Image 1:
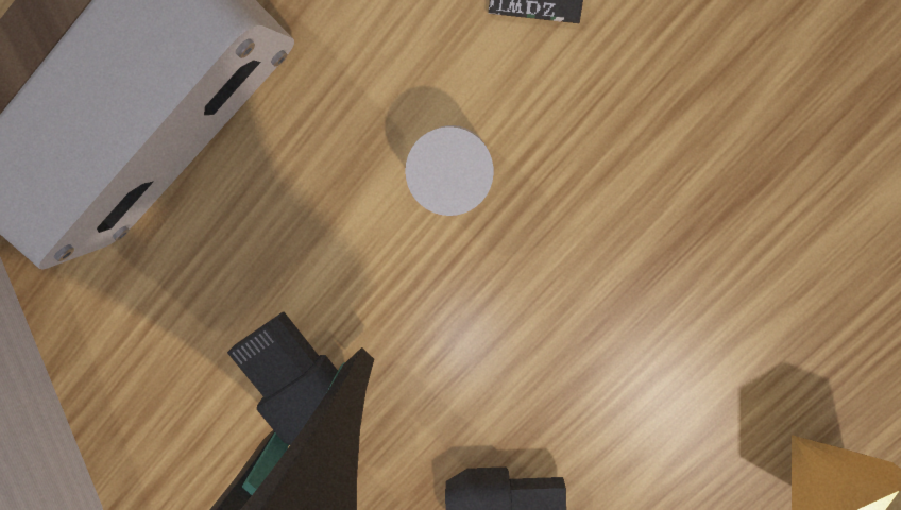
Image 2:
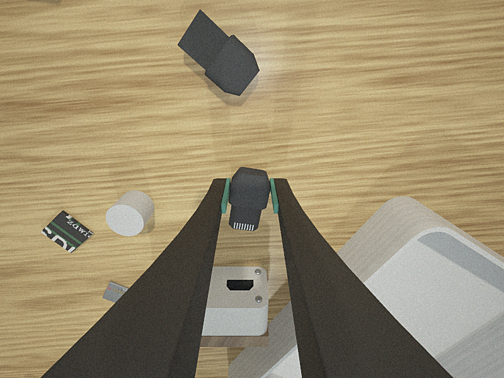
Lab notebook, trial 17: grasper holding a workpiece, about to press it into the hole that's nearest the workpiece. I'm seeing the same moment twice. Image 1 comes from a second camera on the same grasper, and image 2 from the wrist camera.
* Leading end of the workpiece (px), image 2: [243, 225]
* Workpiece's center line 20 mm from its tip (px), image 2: [249, 193]
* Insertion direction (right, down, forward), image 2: [0.00, 0.90, 0.44]
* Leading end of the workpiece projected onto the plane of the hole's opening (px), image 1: [121, 213]
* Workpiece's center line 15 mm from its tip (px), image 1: [291, 381]
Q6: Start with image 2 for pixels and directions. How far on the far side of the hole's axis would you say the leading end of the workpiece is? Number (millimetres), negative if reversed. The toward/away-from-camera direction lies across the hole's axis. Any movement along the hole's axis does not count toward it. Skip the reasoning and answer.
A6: 2
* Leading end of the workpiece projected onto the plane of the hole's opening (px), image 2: [244, 282]
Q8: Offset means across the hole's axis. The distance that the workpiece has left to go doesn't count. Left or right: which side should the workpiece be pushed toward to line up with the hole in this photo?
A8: left
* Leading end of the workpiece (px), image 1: [253, 333]
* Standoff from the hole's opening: 41 mm
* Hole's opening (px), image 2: [240, 284]
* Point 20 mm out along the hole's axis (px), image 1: [189, 269]
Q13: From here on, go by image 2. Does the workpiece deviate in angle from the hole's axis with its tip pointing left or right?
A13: Left
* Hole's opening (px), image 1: [122, 207]
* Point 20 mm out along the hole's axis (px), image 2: [239, 258]
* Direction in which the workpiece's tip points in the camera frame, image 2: [-0.16, 0.89, 0.43]
